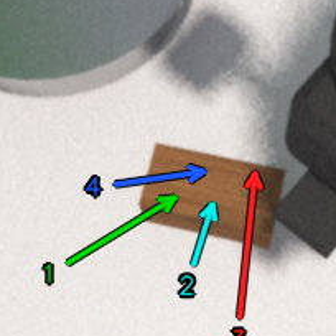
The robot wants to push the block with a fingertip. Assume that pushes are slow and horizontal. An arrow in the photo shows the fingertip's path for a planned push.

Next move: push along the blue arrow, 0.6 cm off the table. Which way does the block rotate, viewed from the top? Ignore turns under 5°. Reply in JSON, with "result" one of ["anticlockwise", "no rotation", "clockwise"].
{"result": "clockwise"}
